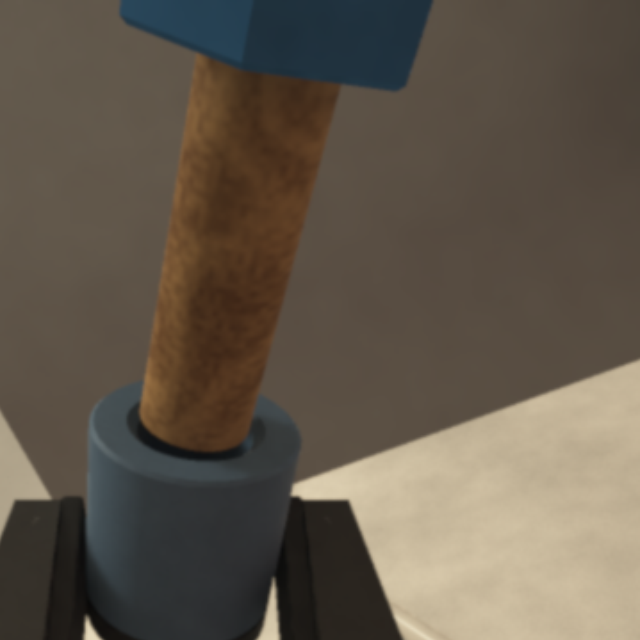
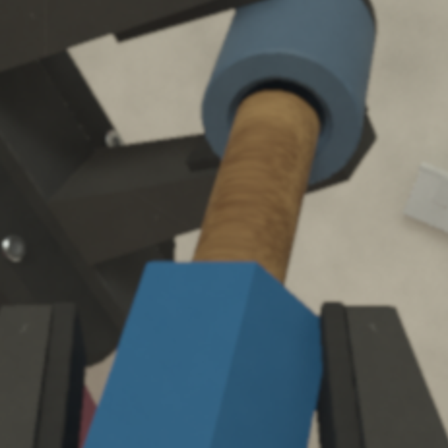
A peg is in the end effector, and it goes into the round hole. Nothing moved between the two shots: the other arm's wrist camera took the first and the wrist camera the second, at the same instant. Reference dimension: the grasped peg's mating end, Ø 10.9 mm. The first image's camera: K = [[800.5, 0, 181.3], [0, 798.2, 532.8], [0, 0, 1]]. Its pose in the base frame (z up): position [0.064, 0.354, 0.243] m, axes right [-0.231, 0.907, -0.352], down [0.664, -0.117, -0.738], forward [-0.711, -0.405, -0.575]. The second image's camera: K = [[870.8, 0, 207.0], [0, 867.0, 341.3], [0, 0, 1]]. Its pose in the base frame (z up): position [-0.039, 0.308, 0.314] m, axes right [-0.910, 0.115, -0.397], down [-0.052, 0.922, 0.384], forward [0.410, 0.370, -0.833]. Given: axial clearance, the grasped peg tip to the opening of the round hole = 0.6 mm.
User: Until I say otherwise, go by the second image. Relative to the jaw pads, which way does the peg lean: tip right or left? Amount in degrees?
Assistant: Right, 13 degrees
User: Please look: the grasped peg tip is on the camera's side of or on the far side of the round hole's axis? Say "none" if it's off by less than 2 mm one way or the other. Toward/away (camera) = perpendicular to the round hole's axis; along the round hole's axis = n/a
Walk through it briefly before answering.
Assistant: The second image: tip at [277, 125], round hole at [279, 123]
The first image: tip at [194, 418], round hole at [196, 423]
Let g be the gap along the axis, d the offset away from the second image's camera, and s the offset to the right in the second image
s ≈ -0.3 mm
In the second image it looks 0.3 mm out along the axis: 0.58 g + 0.82 d = 0.3
In the first image it looks 0.5 mm out along the axis: 0.87 g - 0.27 d + 0.41 s = 0.5
Solving: g = 0.7 mm, d = -0.1 mm
Answer: none
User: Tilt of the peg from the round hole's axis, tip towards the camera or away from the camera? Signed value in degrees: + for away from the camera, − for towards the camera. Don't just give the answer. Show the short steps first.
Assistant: Tip at [277, 125]
30 mm back along its center line: [229, 304]
If it were straight, that would be at [233, 286]
The difference has a component of 19.1 px away from the camera
At about 6.32 px/mm, that's 19.1 / 6.32 = 3.0 mm
Its tail end leans asin(3.0 / 30) = 6° that way, so its tip points towards the camera
Answer: -6
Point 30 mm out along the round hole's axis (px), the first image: [235, 81]
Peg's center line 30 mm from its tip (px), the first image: [266, 81]
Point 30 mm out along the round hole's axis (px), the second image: [237, 283]
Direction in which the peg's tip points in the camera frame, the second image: [0.22, -0.80, 0.56]
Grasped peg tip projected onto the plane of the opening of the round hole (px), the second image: [277, 122]
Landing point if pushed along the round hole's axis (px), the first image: [194, 424]
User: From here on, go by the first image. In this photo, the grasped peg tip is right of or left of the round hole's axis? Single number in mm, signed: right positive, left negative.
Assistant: -0.2
